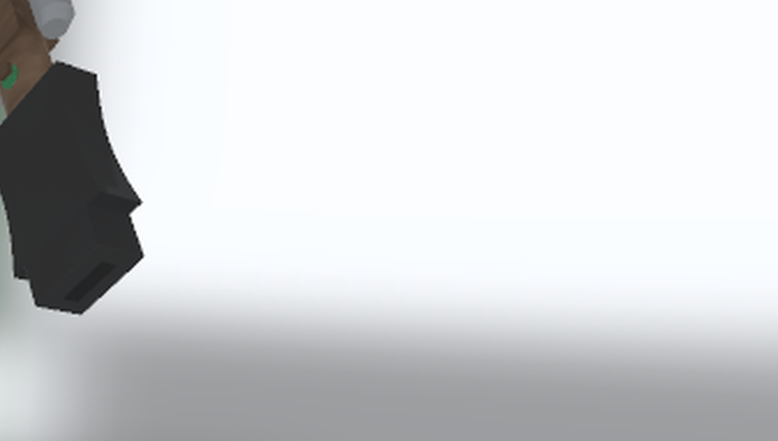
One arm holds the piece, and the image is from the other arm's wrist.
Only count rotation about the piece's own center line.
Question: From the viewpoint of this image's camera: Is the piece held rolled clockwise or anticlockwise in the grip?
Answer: clockwise
